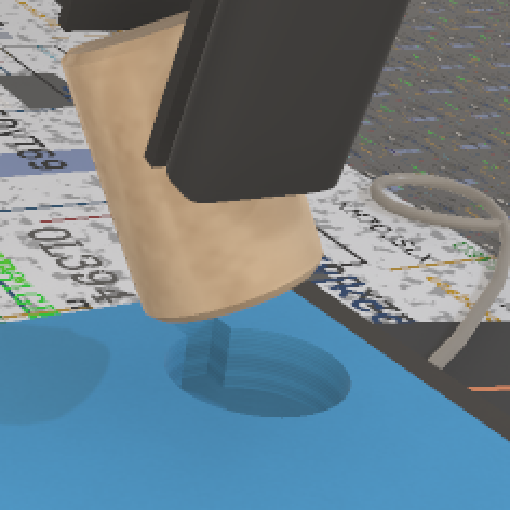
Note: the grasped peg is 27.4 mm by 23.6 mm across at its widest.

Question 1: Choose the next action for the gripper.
Tilt the grasped peg's tail end 25 degrees right and 7 degrees to the near side, pivoting on its leading end. Twist it 13 degrees clockwise, as seen from its tail end. Move the grasped peg 4 mm right and 5 mm to the far side. Then guide it straight in.

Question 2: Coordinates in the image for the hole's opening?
(257, 370)

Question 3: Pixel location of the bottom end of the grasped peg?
(236, 288)

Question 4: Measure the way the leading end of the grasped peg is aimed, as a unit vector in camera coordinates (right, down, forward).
[0.30, 0.95, 0.11]

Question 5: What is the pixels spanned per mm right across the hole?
7.7

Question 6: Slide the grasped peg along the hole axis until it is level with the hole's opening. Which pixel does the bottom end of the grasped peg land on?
(223, 383)

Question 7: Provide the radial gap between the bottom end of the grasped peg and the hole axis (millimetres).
7
